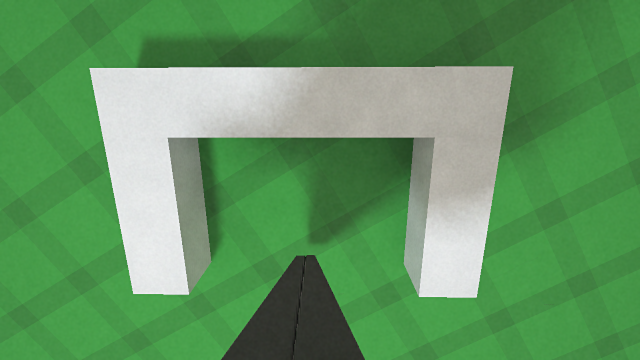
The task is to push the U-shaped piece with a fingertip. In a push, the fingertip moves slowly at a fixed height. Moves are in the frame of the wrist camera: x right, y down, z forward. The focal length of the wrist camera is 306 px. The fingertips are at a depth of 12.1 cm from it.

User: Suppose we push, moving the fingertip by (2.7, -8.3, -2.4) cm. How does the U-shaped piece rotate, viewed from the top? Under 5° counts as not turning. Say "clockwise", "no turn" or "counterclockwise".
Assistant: counterclockwise

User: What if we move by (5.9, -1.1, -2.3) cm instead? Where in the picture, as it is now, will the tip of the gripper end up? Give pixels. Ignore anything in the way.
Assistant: (489, 249)

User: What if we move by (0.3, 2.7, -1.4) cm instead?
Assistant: (312, 352)
